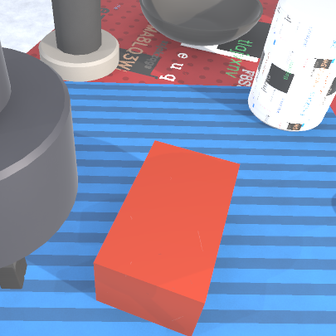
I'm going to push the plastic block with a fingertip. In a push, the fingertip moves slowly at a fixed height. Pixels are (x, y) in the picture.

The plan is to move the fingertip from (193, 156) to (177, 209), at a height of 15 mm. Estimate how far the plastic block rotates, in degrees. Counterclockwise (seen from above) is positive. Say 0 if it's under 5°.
0
